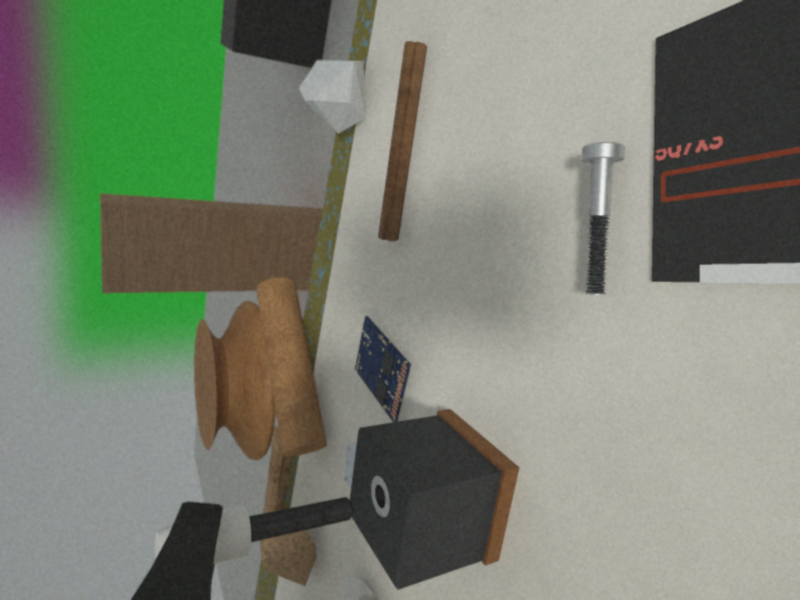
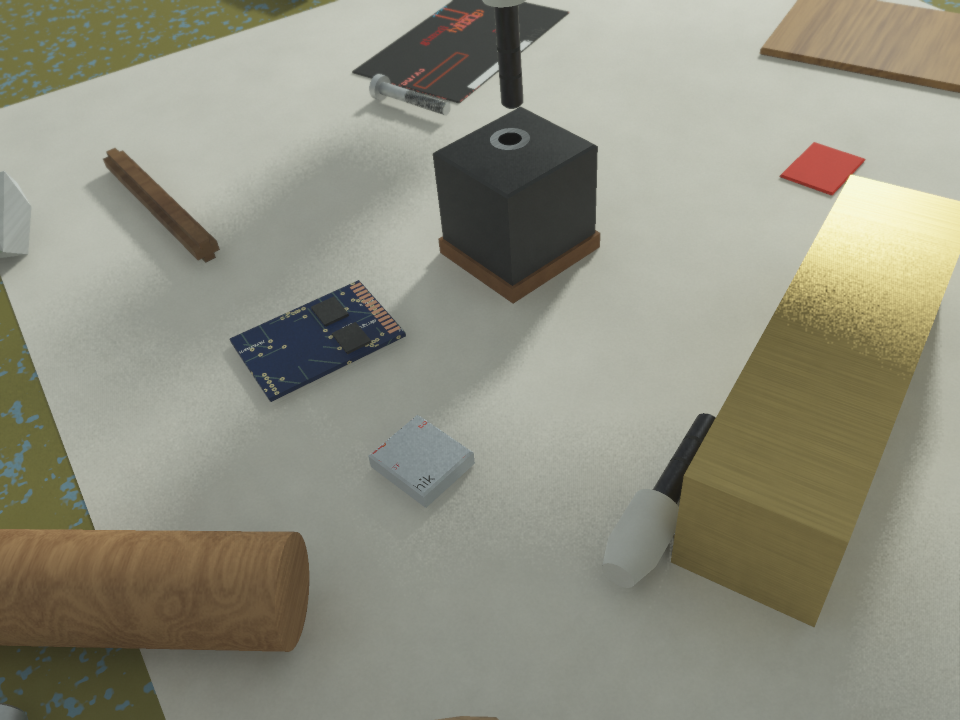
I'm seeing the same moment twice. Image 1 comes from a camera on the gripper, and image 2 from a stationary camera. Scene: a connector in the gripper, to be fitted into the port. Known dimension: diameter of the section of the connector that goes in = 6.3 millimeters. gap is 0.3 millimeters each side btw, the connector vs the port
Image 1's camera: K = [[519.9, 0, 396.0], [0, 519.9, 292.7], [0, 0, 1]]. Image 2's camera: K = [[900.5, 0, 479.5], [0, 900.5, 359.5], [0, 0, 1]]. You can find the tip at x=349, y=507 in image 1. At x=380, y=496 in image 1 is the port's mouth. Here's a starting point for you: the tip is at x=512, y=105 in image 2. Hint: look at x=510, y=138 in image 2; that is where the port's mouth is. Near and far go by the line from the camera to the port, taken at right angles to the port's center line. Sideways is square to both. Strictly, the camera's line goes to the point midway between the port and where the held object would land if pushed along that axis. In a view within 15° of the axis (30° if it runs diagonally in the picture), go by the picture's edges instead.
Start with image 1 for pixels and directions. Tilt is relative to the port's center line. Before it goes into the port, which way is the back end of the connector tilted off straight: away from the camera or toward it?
The back end is tilted 3° toward the camera.
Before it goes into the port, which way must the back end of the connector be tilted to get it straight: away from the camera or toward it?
The back end must be tilted 3° away from the camera.
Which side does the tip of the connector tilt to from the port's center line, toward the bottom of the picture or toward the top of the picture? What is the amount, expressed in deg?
1° down
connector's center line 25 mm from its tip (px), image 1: x=263, y=526
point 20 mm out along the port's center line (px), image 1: x=316, y=511
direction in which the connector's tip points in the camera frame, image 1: [0.85, 0.03, 0.53]
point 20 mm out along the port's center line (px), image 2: x=506, y=75
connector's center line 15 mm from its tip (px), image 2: x=509, y=53
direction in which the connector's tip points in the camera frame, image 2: [0.09, 0.73, 0.67]
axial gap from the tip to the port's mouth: 10.5 mm
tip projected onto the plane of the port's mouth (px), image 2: x=514, y=137
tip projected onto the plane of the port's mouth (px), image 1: x=382, y=500
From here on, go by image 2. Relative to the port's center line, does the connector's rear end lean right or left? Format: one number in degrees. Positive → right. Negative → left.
-1
